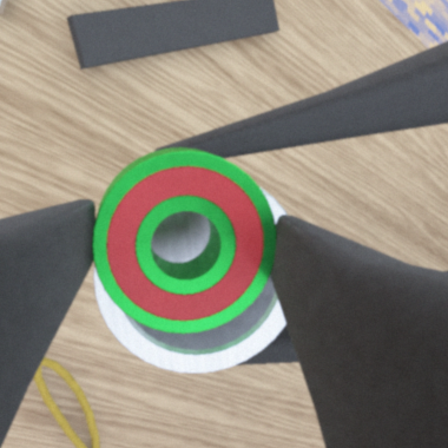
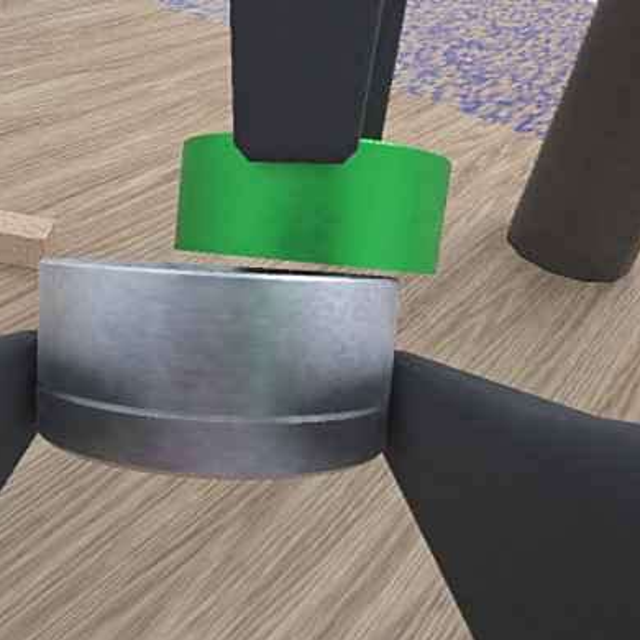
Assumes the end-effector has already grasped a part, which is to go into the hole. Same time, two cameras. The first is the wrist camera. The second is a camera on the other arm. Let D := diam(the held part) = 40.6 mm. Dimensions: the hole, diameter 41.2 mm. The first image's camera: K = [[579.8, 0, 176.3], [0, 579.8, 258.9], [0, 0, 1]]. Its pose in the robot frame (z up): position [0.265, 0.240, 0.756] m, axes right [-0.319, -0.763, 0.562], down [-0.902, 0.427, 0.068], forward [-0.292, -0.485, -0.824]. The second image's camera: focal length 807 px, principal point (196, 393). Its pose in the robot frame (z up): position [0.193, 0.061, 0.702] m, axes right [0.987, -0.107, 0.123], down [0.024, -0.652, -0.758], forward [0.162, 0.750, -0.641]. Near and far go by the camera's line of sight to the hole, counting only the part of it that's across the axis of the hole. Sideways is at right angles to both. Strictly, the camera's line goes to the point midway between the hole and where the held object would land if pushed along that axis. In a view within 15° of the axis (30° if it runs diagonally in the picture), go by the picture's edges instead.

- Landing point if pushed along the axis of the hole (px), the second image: (301, 271)
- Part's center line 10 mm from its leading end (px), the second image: (310, 196)
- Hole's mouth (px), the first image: (200, 277)
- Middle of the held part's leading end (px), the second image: (302, 262)
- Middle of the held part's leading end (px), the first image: (178, 231)
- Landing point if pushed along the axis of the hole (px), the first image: (178, 230)
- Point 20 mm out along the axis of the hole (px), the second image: (226, 131)
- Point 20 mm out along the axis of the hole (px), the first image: (213, 304)
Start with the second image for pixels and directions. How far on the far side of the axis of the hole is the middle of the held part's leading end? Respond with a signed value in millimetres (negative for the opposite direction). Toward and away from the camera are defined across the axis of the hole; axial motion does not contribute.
4.5
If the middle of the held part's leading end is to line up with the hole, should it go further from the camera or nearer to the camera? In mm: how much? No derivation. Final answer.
Nearer, 4.5 mm
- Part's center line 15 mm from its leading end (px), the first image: (185, 244)
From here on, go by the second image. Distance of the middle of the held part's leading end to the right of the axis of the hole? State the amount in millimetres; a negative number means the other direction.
12.8
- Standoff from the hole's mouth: 1.5 mm
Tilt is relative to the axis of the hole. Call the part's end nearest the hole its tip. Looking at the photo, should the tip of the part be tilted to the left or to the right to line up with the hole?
To the right.
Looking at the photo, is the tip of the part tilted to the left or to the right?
To the left.
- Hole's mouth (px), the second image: (219, 267)
